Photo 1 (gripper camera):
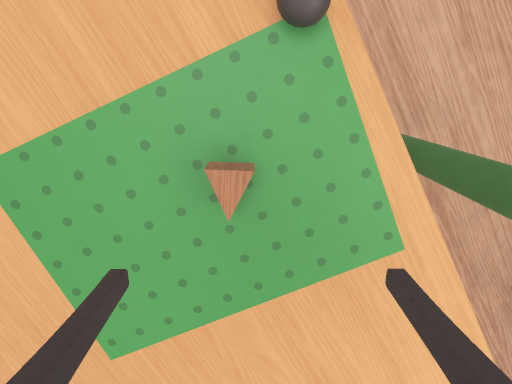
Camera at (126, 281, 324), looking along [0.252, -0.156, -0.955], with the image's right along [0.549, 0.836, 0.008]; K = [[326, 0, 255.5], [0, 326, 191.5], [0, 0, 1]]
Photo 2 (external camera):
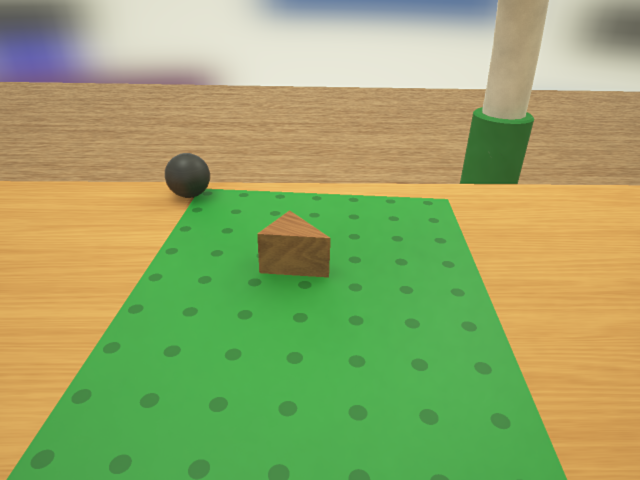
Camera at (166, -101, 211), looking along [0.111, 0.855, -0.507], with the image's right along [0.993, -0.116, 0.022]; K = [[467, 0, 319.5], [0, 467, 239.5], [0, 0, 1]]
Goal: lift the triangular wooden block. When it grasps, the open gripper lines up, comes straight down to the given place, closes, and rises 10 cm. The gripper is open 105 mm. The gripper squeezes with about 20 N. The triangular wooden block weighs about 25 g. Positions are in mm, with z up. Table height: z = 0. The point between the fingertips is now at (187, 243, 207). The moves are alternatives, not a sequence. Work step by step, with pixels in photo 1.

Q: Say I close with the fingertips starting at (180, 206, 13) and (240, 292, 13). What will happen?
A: Open fingertips: (219, 182) and (325, 184)
Their height above the table: 13 mm
Way in: a finger hits the triangular wooden block at (216, 185).
Answer: A finger hits the triangular wooden block on the way in.

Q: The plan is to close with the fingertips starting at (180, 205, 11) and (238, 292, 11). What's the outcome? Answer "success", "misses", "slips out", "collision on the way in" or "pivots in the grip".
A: Open fingertips: (219, 182) and (324, 182)
Their height above the table: 11 mm
Way in: a finger hits the triangular wooden block at (215, 186).
Answer: collision on the way in

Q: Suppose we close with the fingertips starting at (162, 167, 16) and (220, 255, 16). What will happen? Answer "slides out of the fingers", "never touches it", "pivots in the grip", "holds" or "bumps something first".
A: Open fingertips: (176, 189) and (283, 189)
Their height above the table: 16 mm
Way in: clear.
The fingers overlap it by 19 mm from their tips.
Width at the pads: 26 mm
Once gripped, the pads press on it about 25° from head-on.
Weight: about 25 g
Center of mass: (230, 182), 7 mm horizontally from the middle of where it's gripped
The pads can hold that.
Answer: holds

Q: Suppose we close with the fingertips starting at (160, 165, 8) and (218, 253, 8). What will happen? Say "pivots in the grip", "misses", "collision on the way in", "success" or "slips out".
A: Open fingertips: (175, 186) and (280, 186)
Their height above the table: 8 mm
Way in: clear.
The fingers overlap it by 27 mm from their tips.
Width at the pads: 27 mm
Once gripped, the pads press on it about 25° from head-on.
Weight: about 25 g
Center of mass: (230, 182), 7 mm horizontally from the middle of where it's gripped
The pads can hold that.
Answer: success

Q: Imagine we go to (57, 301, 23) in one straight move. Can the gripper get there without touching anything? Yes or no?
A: Path of the gripper's tip: (257, 276) to (226, 3)
Height above the table: 207 mm to 23 mm
After 213 mm, a finger hits the ball at (301, 11).
Answer: No
